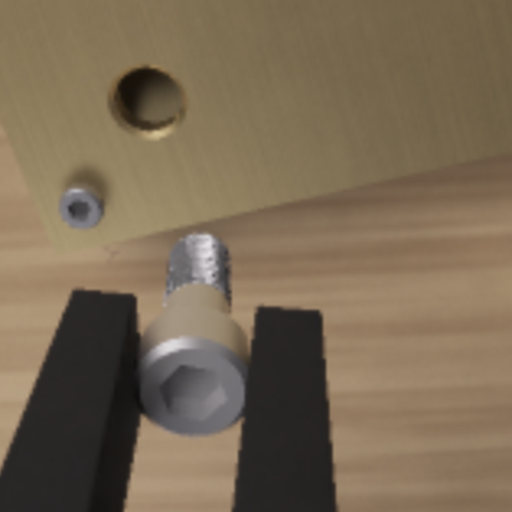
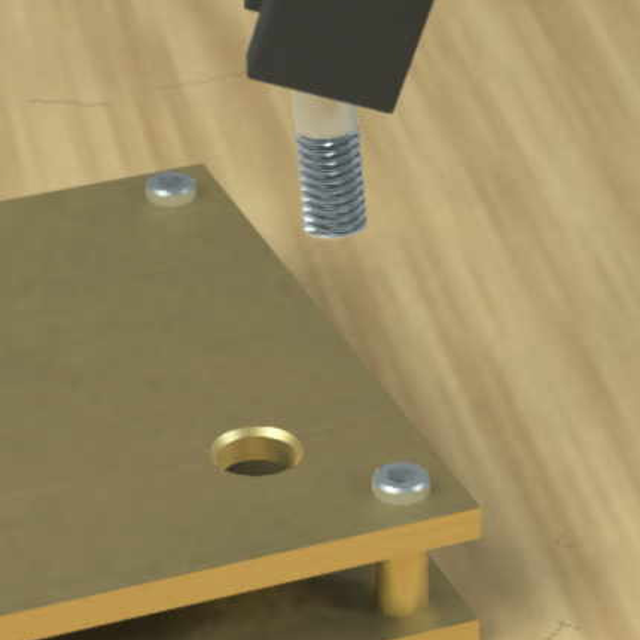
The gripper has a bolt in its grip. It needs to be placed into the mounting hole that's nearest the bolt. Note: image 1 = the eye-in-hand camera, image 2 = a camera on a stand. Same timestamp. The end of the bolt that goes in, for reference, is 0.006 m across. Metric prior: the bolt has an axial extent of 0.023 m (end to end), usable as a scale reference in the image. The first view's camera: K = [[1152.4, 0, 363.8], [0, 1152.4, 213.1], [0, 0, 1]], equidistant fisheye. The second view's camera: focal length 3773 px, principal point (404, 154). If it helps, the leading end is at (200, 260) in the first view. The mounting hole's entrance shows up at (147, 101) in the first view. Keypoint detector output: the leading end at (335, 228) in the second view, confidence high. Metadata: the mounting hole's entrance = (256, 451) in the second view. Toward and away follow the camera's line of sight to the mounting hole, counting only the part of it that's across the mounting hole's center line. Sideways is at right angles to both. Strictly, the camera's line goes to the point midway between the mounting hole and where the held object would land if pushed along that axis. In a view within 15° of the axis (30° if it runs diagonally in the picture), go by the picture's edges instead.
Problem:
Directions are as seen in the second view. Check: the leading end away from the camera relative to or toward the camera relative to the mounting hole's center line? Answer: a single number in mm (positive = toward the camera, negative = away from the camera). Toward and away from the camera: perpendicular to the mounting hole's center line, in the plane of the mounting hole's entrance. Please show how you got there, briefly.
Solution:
The second view: leading end at (335, 228), mounting hole at (256, 451)
The first view: leading end at (200, 260), mounting hole at (147, 101)
Let g be the gap along the axis, d the offset away from the second view's camera, and s the offset to the right in the second view
s ≈ 7.5 mm
In the second view it looks 20.3 mm out along the axis: 0.85 g + 0.53 d - 0.01 s = 20.3
In the first view it looks 10.6 mm across the axis (right is positive): 0.94 d + 0.35 s = 10.6
Solving: g = 18.7 mm, d = 8.5 mm
Final answer: -8.5

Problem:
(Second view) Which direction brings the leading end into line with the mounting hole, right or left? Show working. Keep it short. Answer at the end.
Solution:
Leading end at (335, 228), mounting hole at (256, 451)
Gap along the axis ≈ 18.7 mm
Pushed straight in, it lands at (336, 402)
Its miss has a component of 80.3 px right
Scale that way ≈ 10.72 px/mm
Offset = 80.3 / 10.72 = 7.5 mm
Final answer: Left

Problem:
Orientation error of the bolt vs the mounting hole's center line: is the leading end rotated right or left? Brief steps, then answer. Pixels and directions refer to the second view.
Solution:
Leading end at (335, 228)
10 mm back along its center line: (327, 127)
If it were straight, that would be at (335, 131)
The difference has a component of 8.1 px left
At about 11.0 px/mm, that's 8.1 / 11.0 = 0.7 mm
Its rear end leans asin(0.7 / 10) = 4° that way, so its leading end points right
Final answer: Right

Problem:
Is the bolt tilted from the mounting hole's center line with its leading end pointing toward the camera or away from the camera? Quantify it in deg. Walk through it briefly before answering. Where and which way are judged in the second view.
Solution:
If it were straight, the bolt would be seen about 62° from end-on
It's seen about 67° from end-on
Its rear end leans 67 - 62 = 5° away from the camera, so its leading end points toward the camera
Final answer: 5 degrees toward
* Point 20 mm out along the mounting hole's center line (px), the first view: (109, 186)
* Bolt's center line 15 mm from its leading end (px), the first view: (195, 341)
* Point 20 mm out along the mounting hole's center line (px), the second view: (253, 261)
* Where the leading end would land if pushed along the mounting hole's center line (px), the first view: (222, 173)
